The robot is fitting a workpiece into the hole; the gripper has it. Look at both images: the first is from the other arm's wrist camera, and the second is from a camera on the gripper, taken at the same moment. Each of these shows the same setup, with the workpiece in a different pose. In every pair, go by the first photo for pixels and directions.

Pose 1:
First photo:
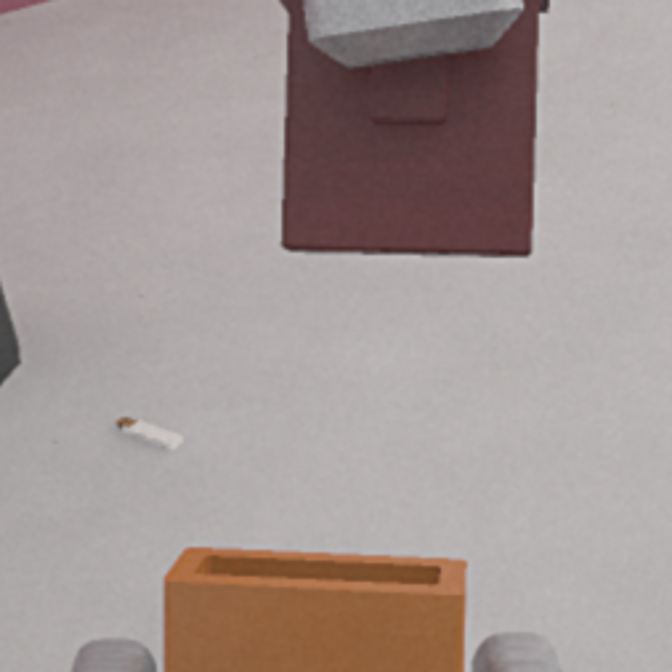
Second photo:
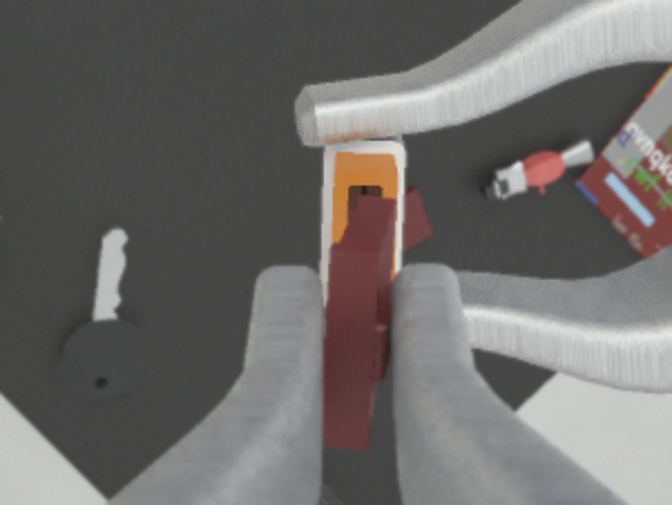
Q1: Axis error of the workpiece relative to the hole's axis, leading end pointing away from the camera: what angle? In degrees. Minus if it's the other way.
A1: -8

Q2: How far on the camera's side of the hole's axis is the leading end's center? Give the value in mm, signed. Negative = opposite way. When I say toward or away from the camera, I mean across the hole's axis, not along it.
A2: 1.0

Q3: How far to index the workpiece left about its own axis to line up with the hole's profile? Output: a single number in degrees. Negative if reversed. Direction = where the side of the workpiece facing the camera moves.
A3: -2

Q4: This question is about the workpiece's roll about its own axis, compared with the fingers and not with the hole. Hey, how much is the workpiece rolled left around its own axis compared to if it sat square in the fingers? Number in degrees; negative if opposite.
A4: 4

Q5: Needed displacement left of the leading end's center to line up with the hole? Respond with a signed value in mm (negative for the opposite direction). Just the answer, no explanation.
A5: 6.6

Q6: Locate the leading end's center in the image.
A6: x=406, y=253

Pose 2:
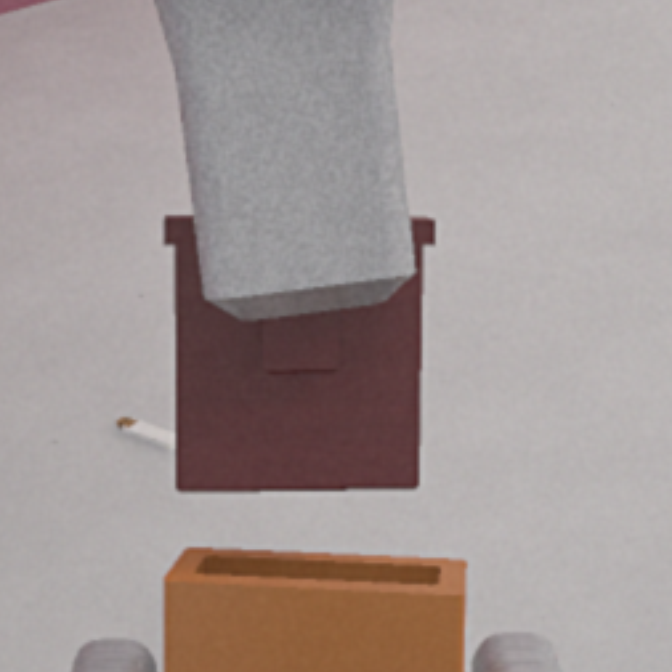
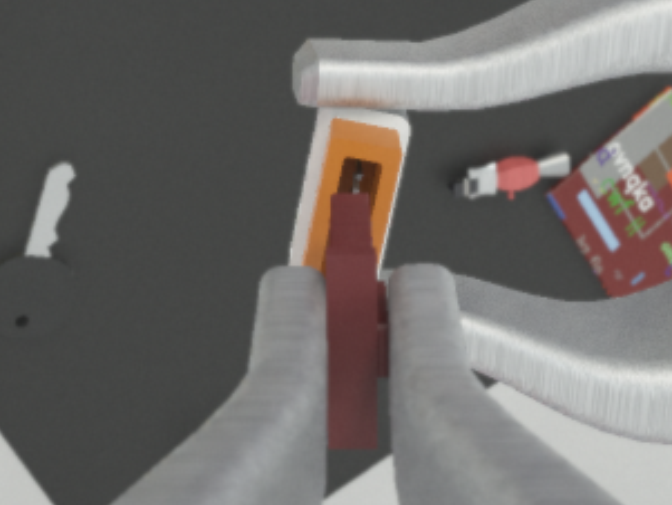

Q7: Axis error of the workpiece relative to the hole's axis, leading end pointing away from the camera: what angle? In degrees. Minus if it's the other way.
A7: 0

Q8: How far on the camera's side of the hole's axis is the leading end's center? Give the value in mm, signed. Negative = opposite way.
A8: 0.4

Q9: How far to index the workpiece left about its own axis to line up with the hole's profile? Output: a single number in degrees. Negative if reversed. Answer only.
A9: 12

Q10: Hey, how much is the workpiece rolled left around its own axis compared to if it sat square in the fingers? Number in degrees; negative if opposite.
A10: 0

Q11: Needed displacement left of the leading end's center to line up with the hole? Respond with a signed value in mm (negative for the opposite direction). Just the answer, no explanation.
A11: -1.8

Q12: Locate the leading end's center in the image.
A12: x=296, y=485

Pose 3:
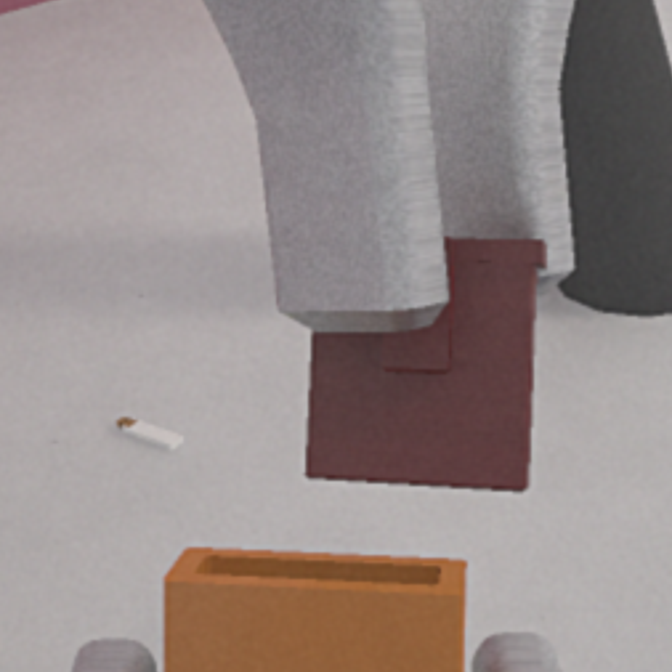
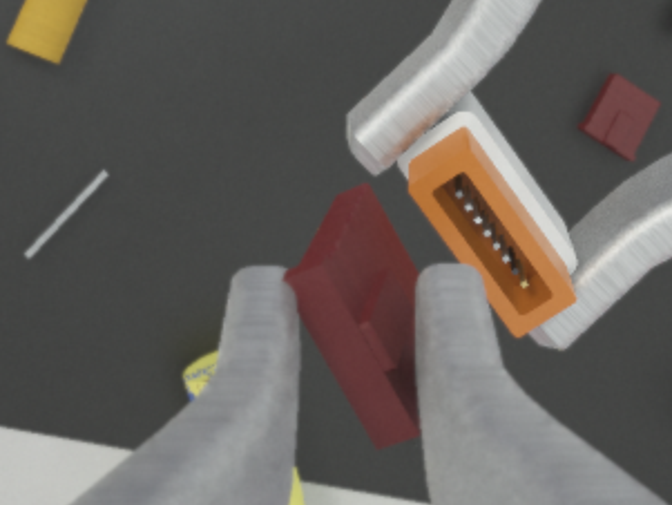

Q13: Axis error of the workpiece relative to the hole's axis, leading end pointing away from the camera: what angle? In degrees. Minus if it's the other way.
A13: -11

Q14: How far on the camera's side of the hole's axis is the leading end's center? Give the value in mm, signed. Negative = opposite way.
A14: -9.2

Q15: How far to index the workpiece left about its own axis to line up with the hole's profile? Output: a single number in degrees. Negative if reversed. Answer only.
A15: -7

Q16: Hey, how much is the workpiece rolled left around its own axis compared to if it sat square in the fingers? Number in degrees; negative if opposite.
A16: -29

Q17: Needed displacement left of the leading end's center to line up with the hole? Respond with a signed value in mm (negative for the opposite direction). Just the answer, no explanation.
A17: 8.0

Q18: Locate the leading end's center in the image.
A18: x=416, y=484

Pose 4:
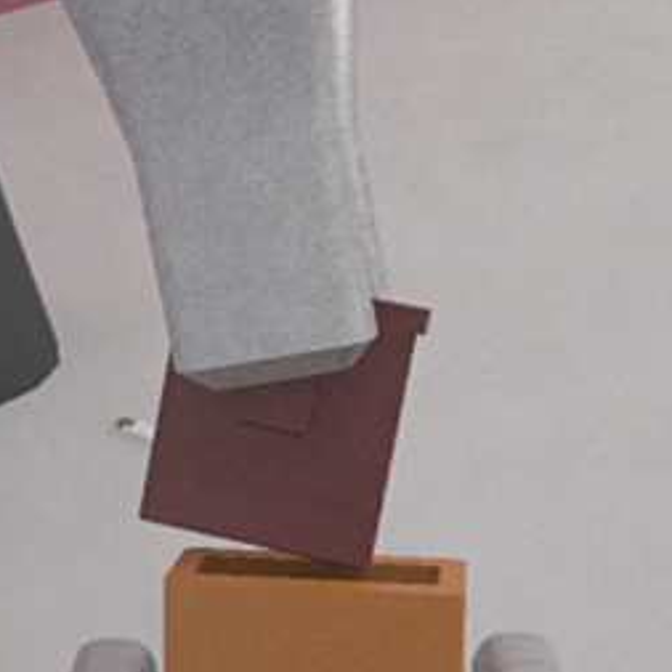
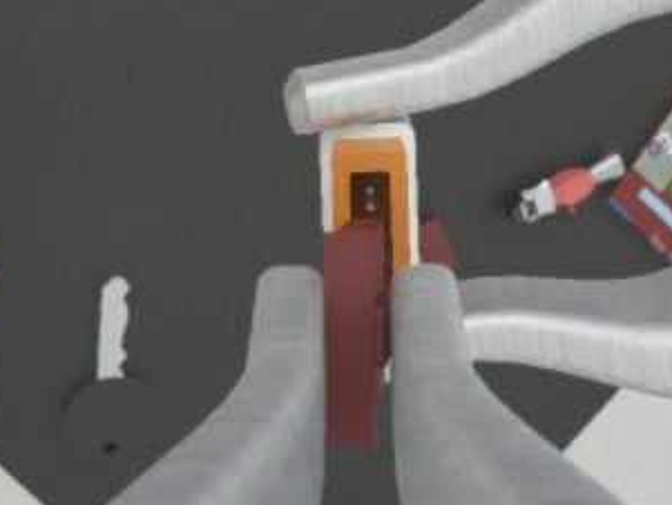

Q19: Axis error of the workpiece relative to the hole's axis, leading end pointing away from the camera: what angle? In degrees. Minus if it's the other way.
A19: -4

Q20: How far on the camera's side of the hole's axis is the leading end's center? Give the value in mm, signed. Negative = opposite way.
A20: -1.7

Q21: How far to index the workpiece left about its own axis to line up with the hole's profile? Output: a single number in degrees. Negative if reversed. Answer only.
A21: -2

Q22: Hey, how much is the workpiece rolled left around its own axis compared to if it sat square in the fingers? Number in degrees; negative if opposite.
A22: 0

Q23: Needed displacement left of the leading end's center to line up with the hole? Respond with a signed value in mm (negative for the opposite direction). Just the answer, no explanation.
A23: -5.1

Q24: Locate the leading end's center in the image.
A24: x=255, y=540
